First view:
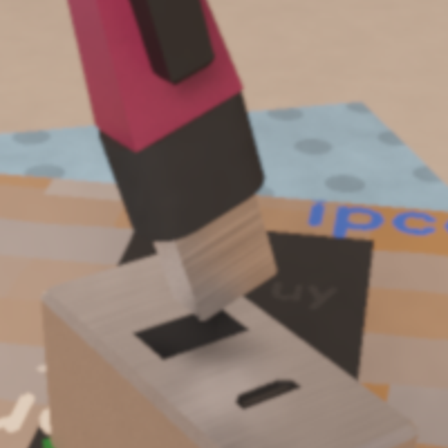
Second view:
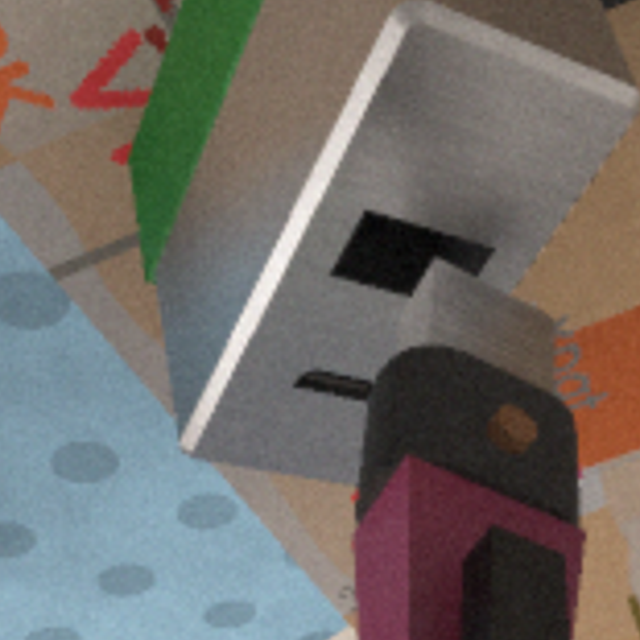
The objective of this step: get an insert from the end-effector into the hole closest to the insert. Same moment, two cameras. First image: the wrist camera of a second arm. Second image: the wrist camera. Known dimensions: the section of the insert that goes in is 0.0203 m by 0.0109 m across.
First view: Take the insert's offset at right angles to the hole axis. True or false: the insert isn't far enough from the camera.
False
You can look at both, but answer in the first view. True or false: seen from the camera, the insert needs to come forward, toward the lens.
True
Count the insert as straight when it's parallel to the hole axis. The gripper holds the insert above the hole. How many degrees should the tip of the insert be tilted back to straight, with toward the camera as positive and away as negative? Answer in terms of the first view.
+9°
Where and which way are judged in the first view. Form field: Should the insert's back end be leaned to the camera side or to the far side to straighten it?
The back end should be leaned 9° to the far side.
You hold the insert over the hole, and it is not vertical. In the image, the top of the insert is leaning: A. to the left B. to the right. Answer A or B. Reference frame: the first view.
A
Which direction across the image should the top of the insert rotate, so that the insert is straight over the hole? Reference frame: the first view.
Right
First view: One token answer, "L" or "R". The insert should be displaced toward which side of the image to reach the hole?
L
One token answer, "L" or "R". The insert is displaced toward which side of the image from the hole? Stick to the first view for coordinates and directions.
R
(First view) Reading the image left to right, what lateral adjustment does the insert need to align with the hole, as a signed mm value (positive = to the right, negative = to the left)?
-7.4 mm
